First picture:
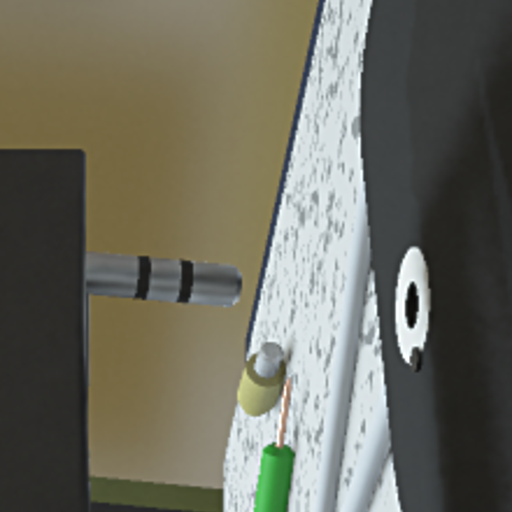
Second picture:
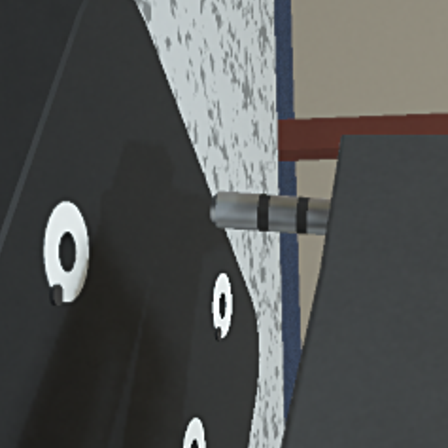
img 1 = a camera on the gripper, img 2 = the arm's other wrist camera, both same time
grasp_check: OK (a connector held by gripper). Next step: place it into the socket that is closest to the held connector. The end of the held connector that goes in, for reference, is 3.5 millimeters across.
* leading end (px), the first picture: (238, 286)

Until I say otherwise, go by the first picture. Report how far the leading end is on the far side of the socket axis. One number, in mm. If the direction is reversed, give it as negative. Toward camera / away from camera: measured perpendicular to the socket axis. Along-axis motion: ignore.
4.1

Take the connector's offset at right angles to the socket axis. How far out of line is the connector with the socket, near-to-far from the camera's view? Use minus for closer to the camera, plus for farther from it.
+4.1 mm
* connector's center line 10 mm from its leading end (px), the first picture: (119, 275)
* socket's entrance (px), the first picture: (412, 305)
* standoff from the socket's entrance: 13.5 mm
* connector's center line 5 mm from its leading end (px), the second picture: (268, 213)
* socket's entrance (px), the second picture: (67, 252)
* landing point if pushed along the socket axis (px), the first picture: (398, 290)
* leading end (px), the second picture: (213, 209)
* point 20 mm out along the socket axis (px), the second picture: (285, 255)

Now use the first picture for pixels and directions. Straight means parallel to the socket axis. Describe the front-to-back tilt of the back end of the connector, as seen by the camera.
Leaning toward the camera

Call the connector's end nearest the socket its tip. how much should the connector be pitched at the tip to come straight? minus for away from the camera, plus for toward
+5°
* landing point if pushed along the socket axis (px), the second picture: (63, 206)
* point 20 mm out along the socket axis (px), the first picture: (164, 300)
